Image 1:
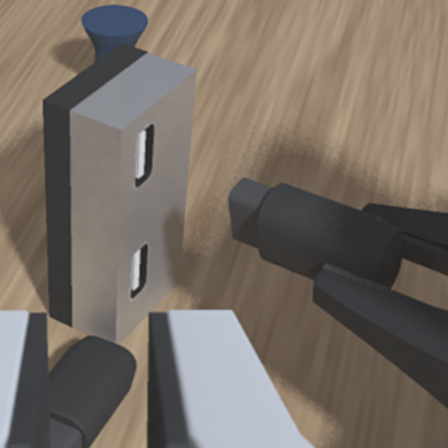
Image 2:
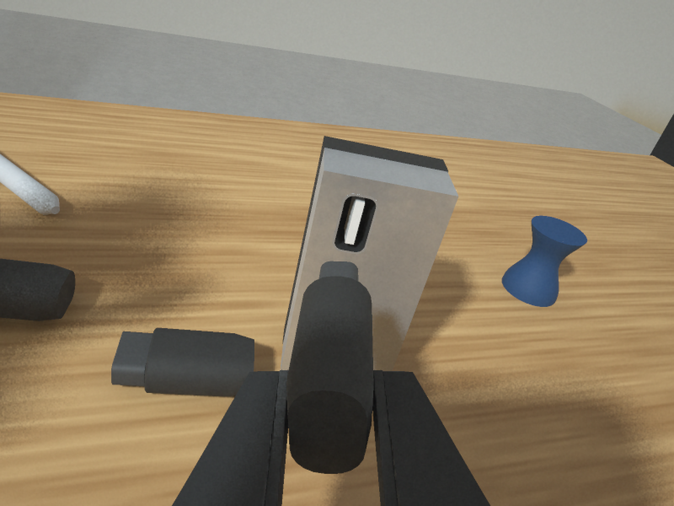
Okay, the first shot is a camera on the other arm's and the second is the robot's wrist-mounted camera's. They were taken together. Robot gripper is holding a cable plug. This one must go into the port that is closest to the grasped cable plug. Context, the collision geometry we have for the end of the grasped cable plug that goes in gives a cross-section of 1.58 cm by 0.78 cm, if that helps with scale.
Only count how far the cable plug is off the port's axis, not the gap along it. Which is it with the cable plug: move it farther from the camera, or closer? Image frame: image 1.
Move it farther from the camera, 2.8 mm.

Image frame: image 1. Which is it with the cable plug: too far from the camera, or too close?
Too close to the camera, 2.8 mm.

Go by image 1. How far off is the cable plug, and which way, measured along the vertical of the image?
3.5 mm toward the bottom

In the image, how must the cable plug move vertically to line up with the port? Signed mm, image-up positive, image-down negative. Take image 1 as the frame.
+3.5 mm

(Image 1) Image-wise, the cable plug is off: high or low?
Low

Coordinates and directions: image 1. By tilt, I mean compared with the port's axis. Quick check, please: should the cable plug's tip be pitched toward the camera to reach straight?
Yes

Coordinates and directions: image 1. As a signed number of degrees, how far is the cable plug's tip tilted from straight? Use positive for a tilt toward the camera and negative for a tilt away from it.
-6°

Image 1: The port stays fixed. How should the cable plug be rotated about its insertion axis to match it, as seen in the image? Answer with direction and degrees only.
clockwise 12 degrees

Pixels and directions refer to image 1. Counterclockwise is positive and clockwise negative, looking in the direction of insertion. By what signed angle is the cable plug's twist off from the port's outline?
+12°

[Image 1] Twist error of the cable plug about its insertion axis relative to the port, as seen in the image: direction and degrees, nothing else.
counterclockwise 12°
